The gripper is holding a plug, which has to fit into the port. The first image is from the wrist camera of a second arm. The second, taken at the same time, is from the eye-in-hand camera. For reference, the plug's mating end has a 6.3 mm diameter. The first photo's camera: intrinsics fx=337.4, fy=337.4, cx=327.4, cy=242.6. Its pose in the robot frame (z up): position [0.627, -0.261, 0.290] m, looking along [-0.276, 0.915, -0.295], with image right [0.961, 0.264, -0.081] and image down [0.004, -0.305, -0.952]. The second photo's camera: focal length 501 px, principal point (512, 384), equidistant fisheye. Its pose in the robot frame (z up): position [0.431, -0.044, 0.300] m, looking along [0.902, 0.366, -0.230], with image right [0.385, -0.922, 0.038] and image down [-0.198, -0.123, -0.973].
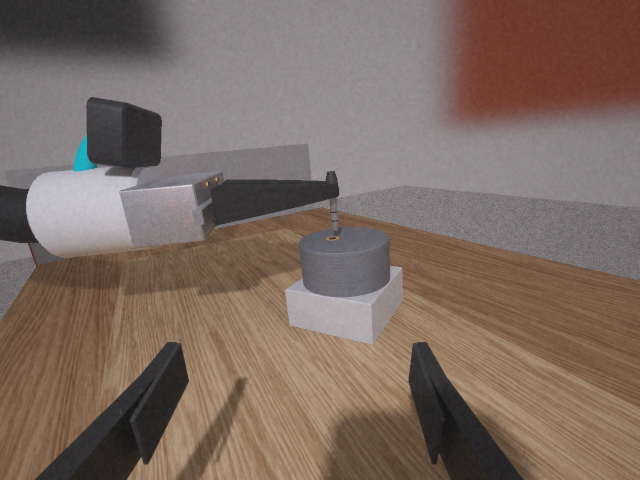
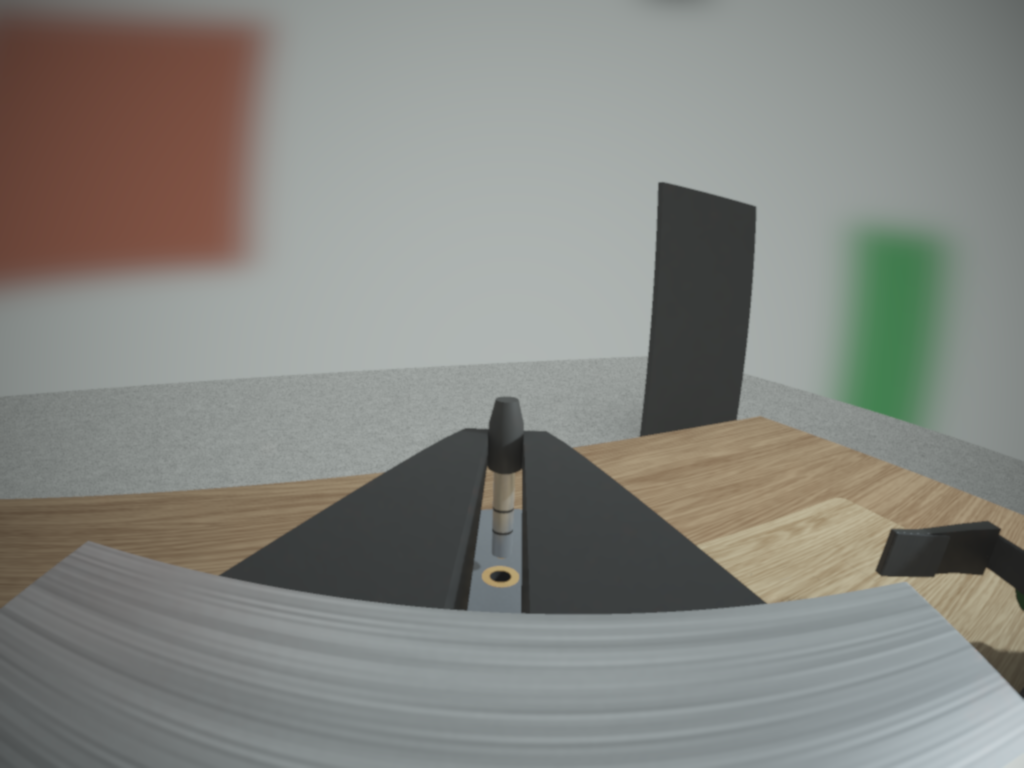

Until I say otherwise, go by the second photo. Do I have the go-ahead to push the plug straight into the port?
Not yet. Move the plug 3.0 mm toward the viewer. Then slide it straight in.
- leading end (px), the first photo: (335, 231)
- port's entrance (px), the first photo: (332, 238)
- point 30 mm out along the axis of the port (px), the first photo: (329, 203)
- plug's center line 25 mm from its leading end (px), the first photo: (333, 202)
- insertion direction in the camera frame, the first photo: [0.08, 0.95, 0.29]
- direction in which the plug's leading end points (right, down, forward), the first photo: [0.08, 0.95, 0.29]
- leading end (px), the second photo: (501, 555)
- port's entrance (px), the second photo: (500, 576)
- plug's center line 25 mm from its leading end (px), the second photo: (504, 482)
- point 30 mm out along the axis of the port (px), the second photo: (503, 491)
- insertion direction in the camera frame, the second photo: [-0.04, 0.97, 0.23]
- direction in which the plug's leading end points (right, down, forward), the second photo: [-0.04, 0.97, 0.23]
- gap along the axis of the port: 6.2 mm
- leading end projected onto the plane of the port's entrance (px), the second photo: (501, 571)
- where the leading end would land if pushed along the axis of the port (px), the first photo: (336, 238)
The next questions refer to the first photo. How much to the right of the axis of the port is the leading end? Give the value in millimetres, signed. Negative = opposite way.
3.0
